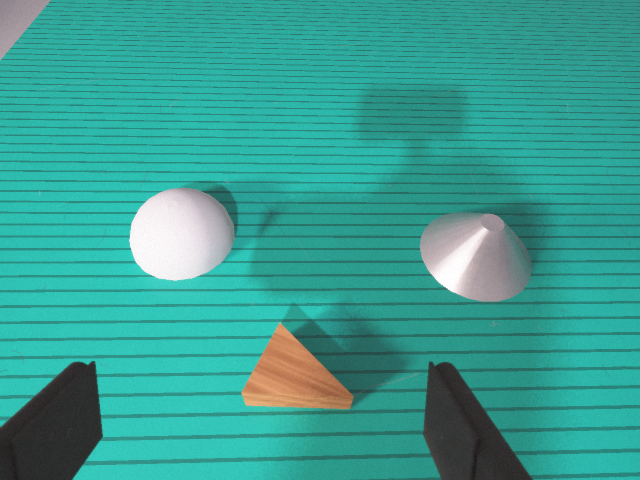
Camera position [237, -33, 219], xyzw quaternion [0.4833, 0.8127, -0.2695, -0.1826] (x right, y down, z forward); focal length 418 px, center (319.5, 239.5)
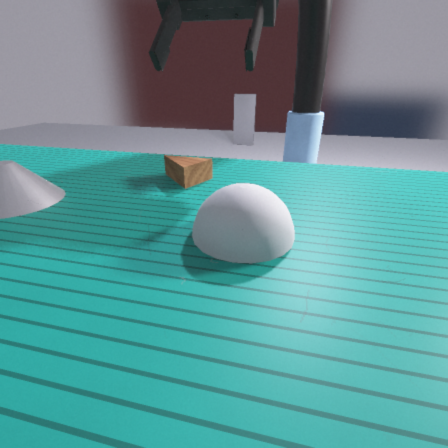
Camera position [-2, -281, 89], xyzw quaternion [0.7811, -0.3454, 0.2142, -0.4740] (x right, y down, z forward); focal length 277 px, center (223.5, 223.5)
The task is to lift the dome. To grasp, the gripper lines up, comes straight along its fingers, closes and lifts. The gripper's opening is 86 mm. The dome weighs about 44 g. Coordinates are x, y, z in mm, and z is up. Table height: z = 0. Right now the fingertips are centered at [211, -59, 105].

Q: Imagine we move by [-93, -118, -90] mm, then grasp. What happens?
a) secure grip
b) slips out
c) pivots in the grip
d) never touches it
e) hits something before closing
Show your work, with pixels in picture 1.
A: Open fingertips: [126, 218] and [264, 220]
Their height above the table: 16 mm
Way in: clear.
The fingers overlap it by 24 mm from their tips.
Width at the pads: 61 mm
Once gripped, the pads press on it about 15° from head-on.
Weight: about 44 g
Center of mass: [180, 226]
The pads can hold that.
Answer: a
